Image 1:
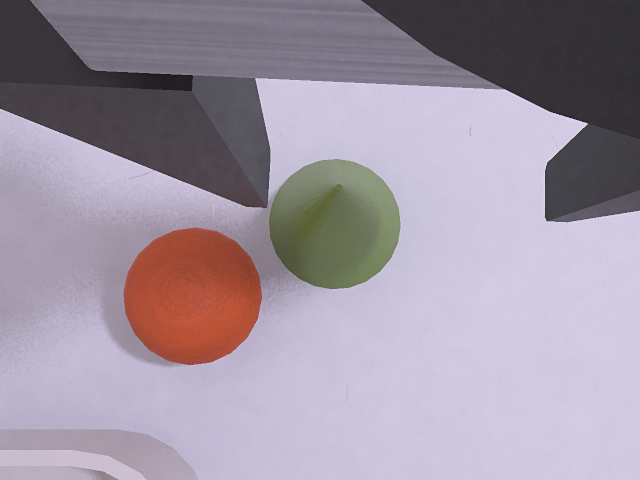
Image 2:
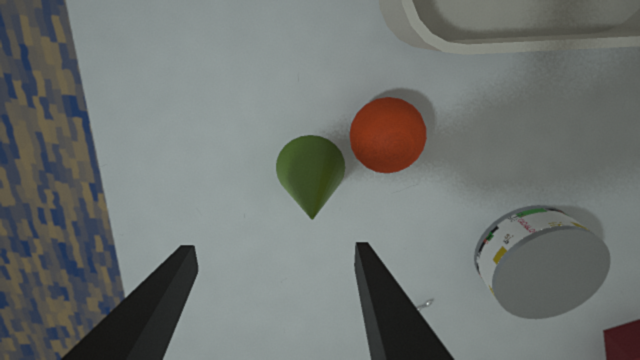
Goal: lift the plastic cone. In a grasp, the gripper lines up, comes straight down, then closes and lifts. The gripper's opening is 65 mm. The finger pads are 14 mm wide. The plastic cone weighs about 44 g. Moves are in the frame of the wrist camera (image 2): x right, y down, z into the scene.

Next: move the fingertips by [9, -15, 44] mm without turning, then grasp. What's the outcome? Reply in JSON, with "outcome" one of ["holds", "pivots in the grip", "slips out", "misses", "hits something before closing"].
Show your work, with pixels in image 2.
Open fingertips: [242, 210] and [361, 208]
Their height above the table: 67 mm
Way in: clear.
The fingers overlap it by 4 mm from their tips.
Width at the pads: 5 mm
Once gripped, the pads press on it about 20° from head-on.
Weight: about 44 g
Center of mass: [311, 178], 0 mm horizontally from the middle of where it's gripped
The pads can hold that.
Answer: {"outcome": "holds"}

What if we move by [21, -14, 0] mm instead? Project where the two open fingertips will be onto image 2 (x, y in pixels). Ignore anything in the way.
[246, 223] and [404, 220]

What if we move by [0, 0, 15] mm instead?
[209, 249] and [351, 246]
